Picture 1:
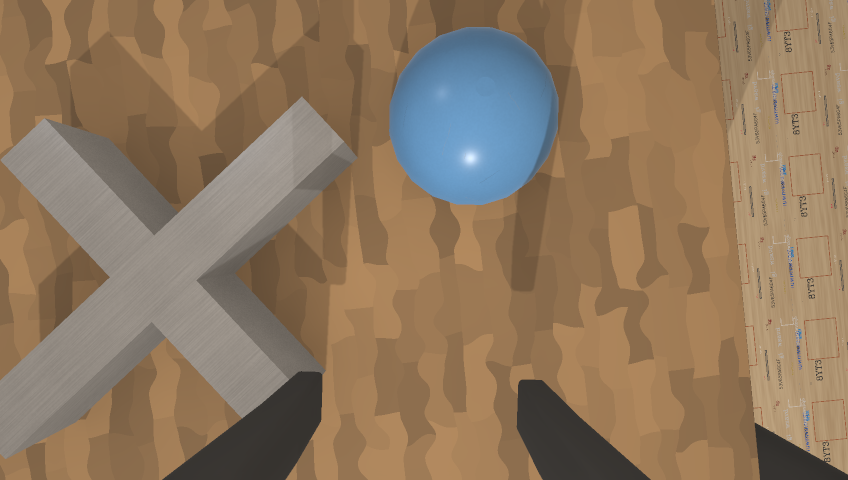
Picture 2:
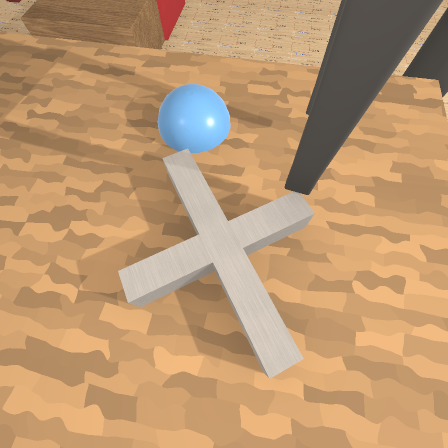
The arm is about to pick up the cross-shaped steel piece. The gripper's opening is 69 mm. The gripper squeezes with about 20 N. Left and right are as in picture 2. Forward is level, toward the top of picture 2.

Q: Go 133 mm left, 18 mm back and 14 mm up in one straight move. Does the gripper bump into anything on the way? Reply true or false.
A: false
